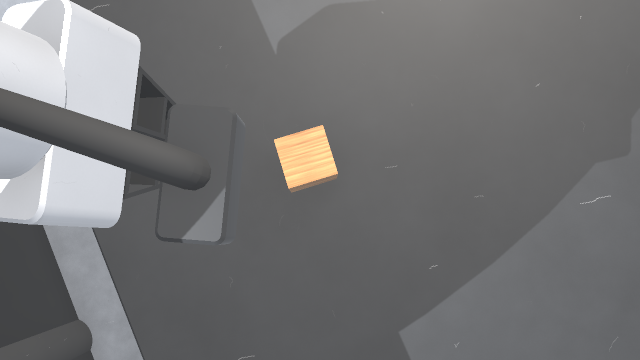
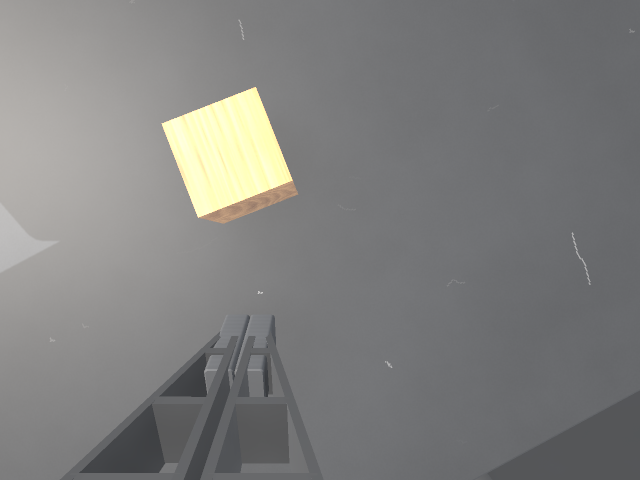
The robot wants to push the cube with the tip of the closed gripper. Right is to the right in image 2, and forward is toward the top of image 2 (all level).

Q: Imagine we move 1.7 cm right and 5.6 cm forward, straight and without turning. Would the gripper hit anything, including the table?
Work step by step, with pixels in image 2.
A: Path of the gripper's tip: [251, 331] to [293, 196]
Height above the table: 1.2 cm to 1.2 cm
After 4.8 cm, a finger hits the cube at [262, 201].
Answer: Yes.

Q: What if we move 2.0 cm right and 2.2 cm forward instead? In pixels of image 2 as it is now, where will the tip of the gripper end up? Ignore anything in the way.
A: [300, 278]

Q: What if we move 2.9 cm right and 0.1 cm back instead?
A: [322, 334]

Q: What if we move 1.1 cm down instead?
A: [256, 325]
